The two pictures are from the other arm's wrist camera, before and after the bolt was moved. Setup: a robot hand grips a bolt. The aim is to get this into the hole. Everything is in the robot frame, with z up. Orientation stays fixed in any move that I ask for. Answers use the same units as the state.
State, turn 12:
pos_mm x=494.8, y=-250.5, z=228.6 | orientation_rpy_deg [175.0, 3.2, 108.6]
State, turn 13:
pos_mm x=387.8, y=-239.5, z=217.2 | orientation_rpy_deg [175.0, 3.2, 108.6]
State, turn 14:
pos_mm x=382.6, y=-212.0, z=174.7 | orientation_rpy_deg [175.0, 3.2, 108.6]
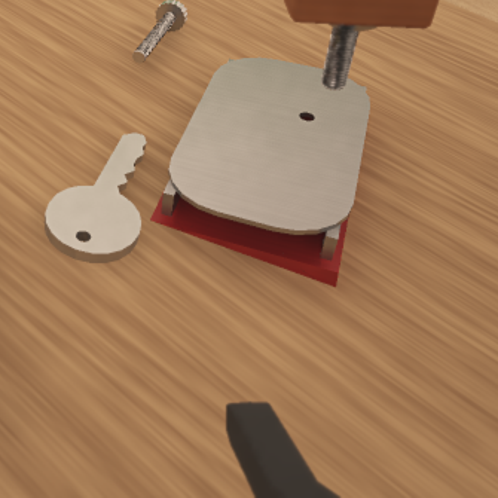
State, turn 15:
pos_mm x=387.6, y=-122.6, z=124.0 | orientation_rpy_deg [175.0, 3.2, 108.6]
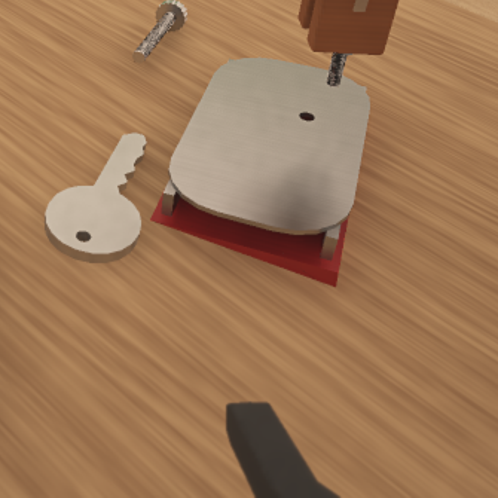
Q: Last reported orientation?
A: [175.0, 3.2, 108.6]
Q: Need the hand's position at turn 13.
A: x=387.8, y=-239.5, z=217.2
